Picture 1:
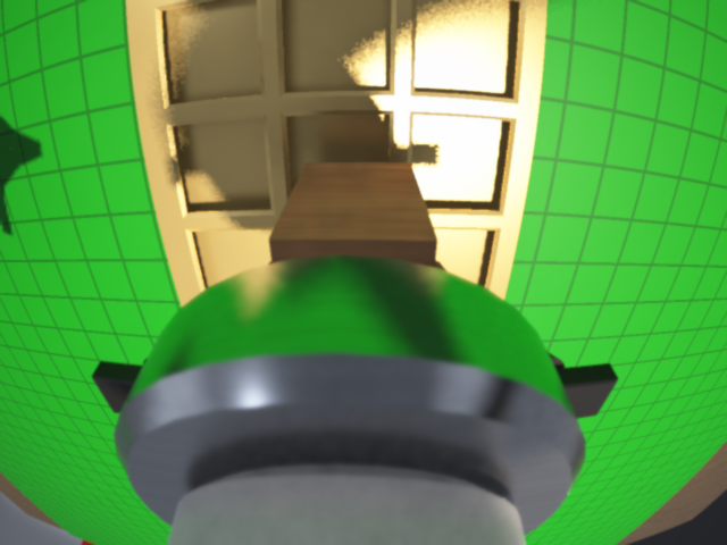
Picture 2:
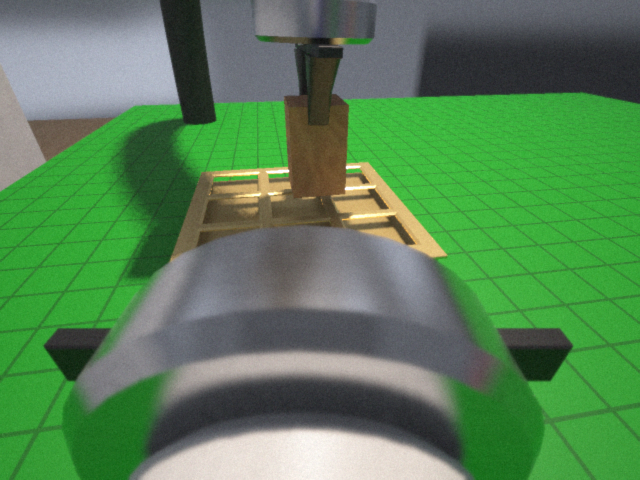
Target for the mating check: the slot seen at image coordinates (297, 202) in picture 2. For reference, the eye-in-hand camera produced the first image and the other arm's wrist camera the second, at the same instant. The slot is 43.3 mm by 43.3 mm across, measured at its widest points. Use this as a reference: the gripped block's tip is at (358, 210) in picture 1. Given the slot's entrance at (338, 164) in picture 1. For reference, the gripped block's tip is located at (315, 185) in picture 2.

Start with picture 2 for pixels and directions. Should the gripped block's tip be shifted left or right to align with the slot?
Left

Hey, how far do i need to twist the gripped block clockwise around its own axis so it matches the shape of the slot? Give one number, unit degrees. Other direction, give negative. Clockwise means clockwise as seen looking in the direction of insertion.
0

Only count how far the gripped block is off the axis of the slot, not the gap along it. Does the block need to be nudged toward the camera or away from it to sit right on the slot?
Toward it

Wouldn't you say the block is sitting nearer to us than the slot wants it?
No
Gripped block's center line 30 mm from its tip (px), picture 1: (357, 242)
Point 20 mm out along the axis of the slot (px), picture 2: (296, 180)
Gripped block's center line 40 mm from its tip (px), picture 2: (314, 138)
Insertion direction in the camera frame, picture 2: [0.00, 0.84, 0.54]
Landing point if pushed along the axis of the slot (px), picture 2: (315, 196)
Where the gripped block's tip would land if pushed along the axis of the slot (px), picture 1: (359, 201)
